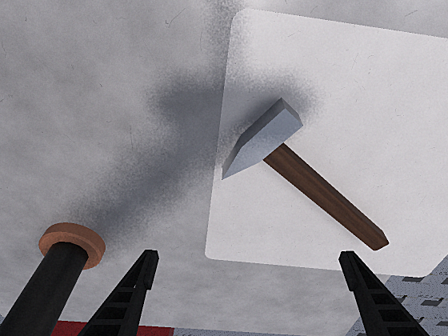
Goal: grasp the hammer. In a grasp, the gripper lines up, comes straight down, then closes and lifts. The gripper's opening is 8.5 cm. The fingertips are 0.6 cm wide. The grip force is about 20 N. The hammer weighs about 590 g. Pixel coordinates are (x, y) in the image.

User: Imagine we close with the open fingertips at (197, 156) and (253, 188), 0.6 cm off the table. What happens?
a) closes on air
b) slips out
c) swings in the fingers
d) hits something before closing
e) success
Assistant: b
